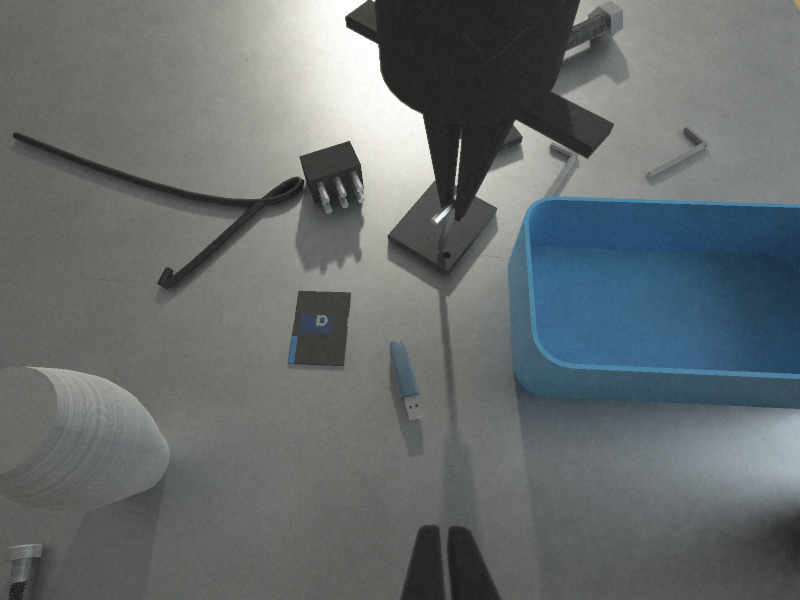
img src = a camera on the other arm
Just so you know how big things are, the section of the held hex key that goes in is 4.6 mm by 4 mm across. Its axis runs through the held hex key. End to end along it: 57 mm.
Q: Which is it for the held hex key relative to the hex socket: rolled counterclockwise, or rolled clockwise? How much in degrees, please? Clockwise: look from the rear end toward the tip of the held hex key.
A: Can't tell exactly from this view: somewhere between 33° clockwise and 6° counterclockwise. A closer look or another angle would help.
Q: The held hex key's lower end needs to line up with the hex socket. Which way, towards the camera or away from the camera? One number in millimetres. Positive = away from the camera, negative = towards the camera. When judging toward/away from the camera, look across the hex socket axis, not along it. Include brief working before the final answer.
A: Tip at (440, 248), hex socket at (446, 255)
Gap along the axis ≈ 1.6 mm
Pushed straight in, it lands at (440, 249)
Its miss has a component of 5.1 px away from the camera
Scale that way ≈ 1.3 px/mm
Offset = 5.1 / 1.3 = 3.9 mm
Answer: -3.9
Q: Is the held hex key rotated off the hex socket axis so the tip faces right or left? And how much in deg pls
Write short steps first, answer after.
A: Tip at (440, 248)
50 mm back along its center line: (454, 205)
If it were straight, that would be at (445, 201)
The difference has a component of 9.0 px right
At about 1.77 px/mm, that's 9.0 / 1.77 = 5.1 mm
Its rear end leans asin(5.1 / 50) = 6° that way, so its tip points left
Answer: left, 6°
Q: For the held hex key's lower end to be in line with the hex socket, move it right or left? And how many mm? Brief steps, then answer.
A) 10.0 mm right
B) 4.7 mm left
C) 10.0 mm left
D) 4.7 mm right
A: Tip at (440, 248), hex socket at (446, 255)
Gap along the axis ≈ 1.6 mm
Pushed straight in, it lands at (440, 249)
Its miss has a component of 7.2 px left
Scale that way ≈ 1.53 px/mm
Offset = 7.2 / 1.53 = 4.7 mm
Answer: D
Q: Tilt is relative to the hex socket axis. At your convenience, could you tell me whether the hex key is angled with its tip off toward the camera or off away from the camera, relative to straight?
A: Away
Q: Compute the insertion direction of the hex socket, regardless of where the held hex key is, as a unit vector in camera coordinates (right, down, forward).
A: [0.02, 0.45, 0.89]
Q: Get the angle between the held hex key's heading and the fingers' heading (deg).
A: 8°
